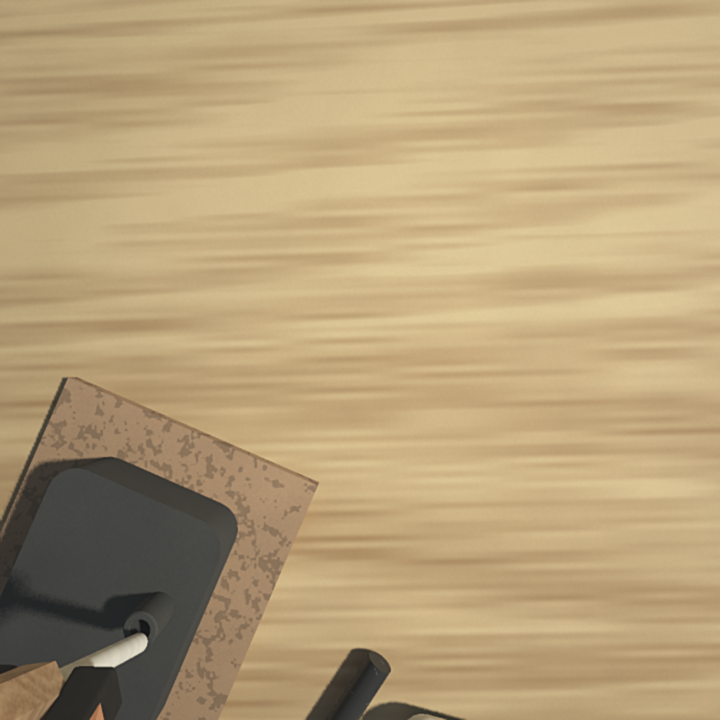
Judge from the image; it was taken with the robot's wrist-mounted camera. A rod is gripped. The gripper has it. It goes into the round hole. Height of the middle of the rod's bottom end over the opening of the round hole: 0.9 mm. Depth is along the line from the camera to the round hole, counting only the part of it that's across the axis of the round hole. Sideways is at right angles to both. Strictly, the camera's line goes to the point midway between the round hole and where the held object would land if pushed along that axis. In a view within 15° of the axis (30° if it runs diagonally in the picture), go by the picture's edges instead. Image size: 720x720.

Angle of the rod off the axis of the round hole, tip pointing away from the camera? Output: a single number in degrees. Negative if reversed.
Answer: 16
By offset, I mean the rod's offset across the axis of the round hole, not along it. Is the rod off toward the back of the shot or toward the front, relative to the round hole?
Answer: Toward the back
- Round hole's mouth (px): (139, 630)
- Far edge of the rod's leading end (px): (131, 650)
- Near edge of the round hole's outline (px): (146, 622)
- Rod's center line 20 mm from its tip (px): (96, 664)
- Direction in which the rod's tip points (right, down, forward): [-0.01, 0.35, 0.94]
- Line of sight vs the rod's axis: 23°
